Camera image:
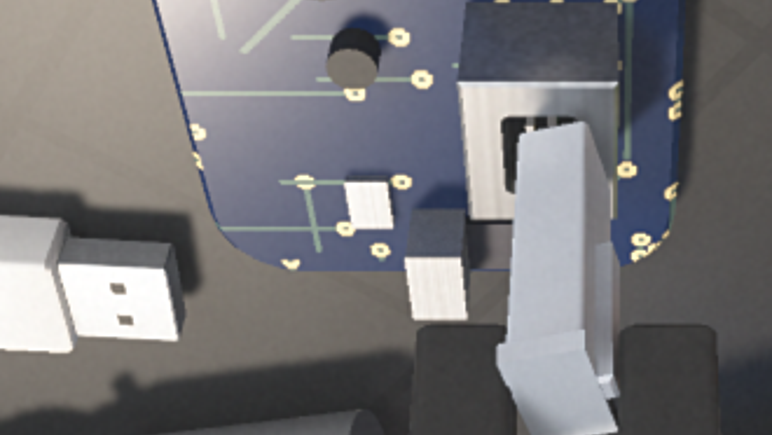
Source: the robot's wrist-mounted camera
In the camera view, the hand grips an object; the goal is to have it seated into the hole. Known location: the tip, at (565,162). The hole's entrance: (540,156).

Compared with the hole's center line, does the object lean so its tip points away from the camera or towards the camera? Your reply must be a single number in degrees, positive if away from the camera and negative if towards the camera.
0

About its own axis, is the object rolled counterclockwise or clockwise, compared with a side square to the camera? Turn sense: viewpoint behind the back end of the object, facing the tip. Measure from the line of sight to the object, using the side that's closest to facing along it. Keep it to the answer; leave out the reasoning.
Counterclockwise

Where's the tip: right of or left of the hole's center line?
Right

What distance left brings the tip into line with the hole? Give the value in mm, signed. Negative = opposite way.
+2.3

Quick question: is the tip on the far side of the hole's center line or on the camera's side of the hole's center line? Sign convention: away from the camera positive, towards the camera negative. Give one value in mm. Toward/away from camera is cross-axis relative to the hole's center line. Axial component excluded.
0.0

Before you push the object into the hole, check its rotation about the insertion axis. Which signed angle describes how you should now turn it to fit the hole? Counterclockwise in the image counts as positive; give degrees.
-15°
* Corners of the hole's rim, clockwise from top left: (500,116), (578,116), (579,194), (505,194)
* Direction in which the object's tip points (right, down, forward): [0.00, -0.73, 0.68]
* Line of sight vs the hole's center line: 41°

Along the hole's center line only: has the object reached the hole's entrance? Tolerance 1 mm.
Yes
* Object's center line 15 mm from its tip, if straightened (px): (562,278)
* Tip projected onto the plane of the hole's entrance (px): (565,157)
